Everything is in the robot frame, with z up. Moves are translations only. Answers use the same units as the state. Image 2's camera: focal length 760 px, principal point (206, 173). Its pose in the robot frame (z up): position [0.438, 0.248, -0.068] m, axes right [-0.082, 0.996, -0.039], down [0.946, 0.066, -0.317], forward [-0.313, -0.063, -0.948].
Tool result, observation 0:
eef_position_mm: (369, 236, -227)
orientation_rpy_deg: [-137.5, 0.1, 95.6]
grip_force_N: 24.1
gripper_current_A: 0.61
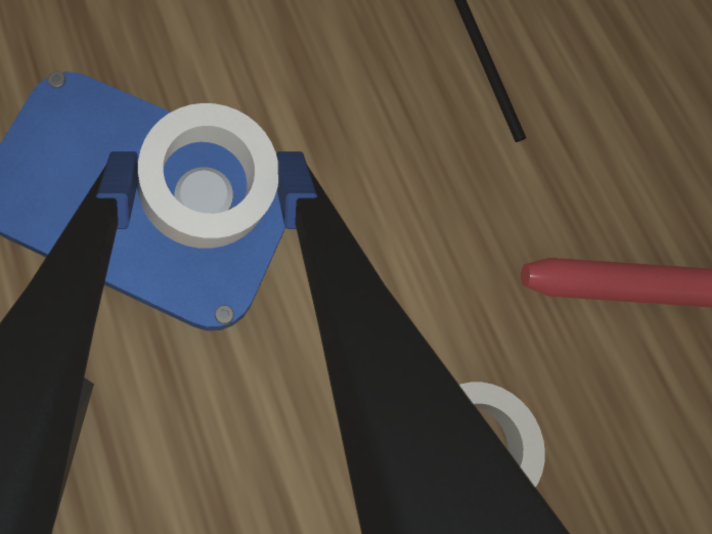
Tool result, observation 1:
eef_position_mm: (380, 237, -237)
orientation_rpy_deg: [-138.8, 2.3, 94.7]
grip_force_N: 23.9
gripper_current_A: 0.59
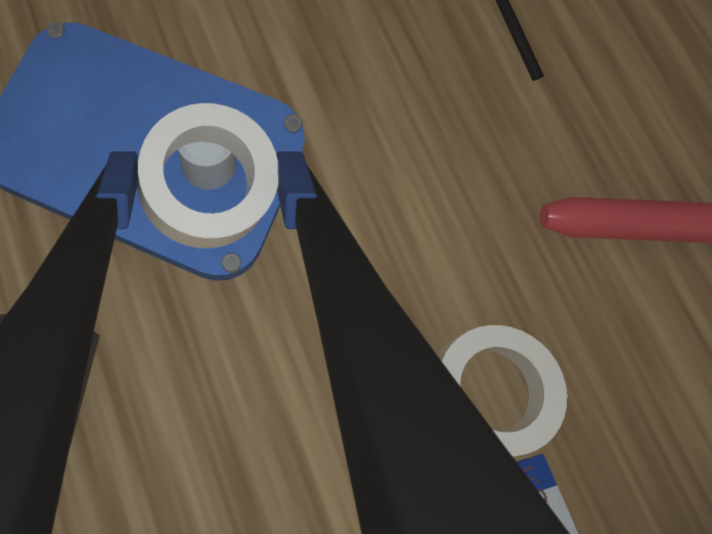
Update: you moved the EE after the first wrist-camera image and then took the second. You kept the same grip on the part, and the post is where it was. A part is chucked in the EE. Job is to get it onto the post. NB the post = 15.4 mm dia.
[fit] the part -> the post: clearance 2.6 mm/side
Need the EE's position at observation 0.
(369, 236, -227)
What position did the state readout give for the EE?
(380, 237, -237)
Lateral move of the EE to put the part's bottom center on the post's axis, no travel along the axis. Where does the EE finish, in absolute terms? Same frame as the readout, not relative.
(365, 236, -237)
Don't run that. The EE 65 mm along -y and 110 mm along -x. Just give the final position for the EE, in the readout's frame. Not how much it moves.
(270, 172, -237)
